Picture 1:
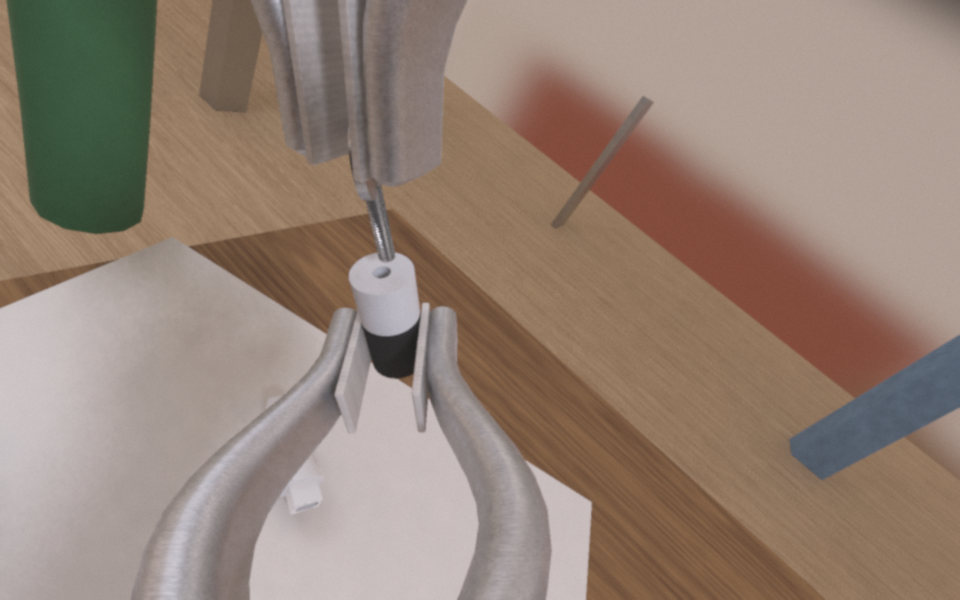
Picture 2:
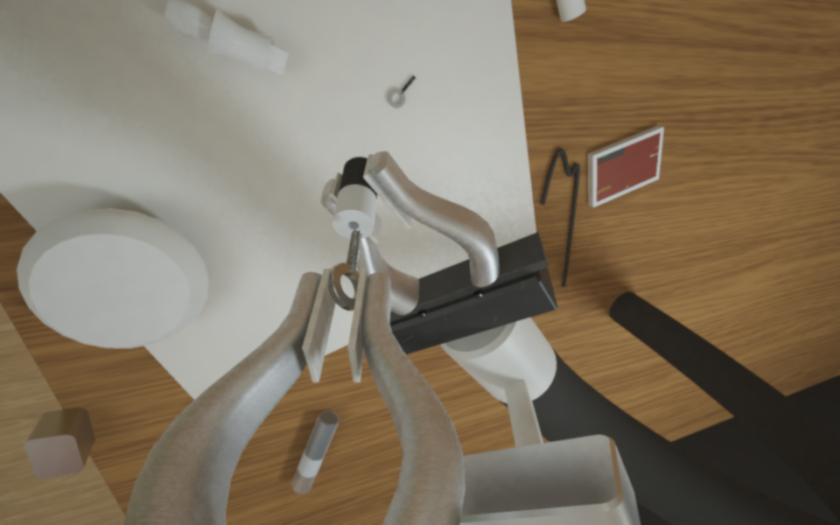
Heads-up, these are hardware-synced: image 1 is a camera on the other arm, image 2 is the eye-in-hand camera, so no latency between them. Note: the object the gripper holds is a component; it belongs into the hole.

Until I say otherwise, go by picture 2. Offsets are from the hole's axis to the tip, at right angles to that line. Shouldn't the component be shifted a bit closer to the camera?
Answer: No
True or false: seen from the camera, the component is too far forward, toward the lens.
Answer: True
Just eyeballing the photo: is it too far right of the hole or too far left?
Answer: It's too far right.
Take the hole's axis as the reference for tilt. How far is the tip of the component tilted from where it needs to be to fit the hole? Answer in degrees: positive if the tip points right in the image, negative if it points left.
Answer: +1.5°
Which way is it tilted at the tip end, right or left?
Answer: right
